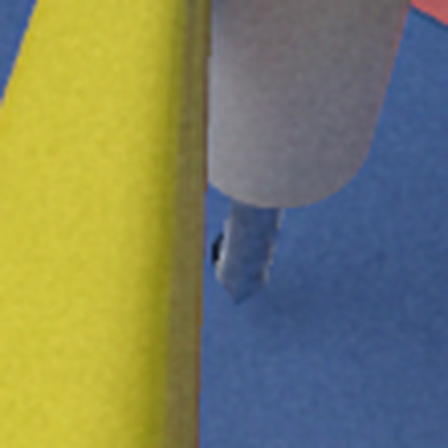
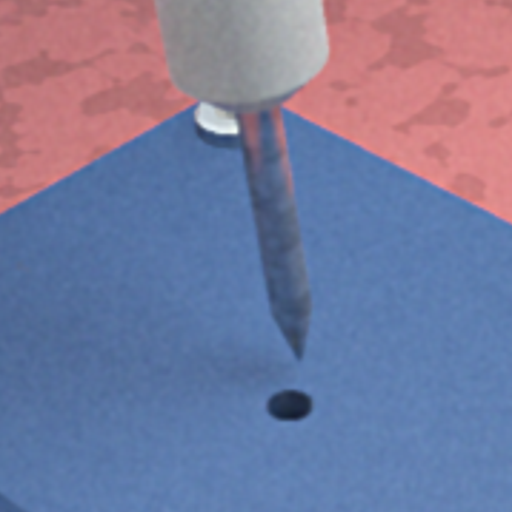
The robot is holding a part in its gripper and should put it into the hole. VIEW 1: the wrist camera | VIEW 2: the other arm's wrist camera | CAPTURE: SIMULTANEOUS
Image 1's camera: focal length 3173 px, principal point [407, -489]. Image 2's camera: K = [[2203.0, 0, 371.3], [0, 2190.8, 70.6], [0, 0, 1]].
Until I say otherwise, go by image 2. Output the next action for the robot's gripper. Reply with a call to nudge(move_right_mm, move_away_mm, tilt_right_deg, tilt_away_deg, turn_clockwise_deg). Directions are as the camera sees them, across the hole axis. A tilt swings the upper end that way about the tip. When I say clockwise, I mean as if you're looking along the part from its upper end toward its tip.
nudge(-0.7, -3.2, 6, -2, 0)
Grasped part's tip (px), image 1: [237, 301]
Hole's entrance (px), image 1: [238, 253]
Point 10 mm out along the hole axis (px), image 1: [232, 175]
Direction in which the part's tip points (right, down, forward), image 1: [-0.13, 0.59, 0.80]
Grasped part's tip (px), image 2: [300, 358]
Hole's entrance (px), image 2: [290, 405]
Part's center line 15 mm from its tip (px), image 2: [267, 169]
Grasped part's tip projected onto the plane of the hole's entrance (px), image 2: [300, 372]
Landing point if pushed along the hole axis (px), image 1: [237, 310]
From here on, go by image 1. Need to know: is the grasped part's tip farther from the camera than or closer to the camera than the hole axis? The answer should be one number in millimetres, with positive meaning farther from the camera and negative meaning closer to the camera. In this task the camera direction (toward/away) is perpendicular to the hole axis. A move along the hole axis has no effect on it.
-3.3
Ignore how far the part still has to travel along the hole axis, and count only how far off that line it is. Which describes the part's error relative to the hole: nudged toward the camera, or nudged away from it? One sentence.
It's nudged toward the camera.
